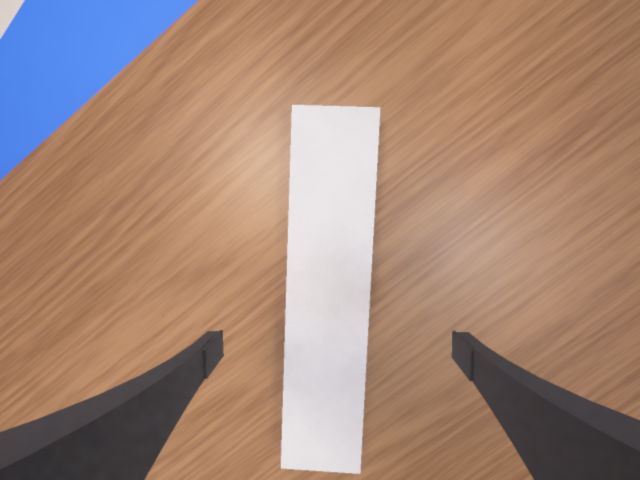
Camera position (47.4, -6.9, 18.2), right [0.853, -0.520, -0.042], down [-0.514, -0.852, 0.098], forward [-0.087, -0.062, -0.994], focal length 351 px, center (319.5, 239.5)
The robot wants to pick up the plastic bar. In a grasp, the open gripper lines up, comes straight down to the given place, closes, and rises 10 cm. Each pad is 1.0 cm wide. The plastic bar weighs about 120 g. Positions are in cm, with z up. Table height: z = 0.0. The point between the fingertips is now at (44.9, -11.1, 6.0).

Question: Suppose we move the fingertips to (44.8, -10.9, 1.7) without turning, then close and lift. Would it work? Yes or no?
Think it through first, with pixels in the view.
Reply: Open fingertips: (247, 306) and (417, 306)
Their height above the table: 1.7 cm
Way in: clear.
The fingers overlap it by 0.3 cm from their tips.
Width at the pads: 3.9 cm
Once gripped, the pads press on it head-on.
Weight: about 120 g
Center of mass: (328, 293), 0.5 cm horizontally from the middle of where it's gripped
The pads can hold that.
Answer: Yes

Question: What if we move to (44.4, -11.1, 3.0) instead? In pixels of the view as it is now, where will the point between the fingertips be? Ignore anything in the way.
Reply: (327, 322)

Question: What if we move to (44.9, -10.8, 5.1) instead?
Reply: (331, 326)

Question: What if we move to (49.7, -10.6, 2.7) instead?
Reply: (423, 251)

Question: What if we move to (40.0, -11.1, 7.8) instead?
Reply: (205, 439)
